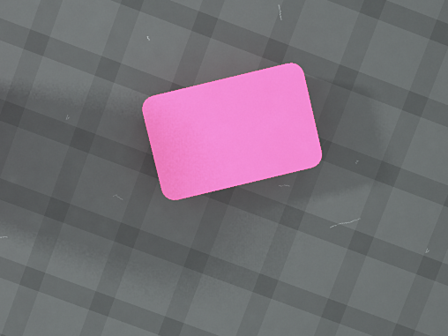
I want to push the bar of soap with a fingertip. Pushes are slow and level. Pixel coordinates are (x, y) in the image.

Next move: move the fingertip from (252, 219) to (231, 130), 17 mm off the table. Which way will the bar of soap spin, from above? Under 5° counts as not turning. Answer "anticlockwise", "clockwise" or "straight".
straight
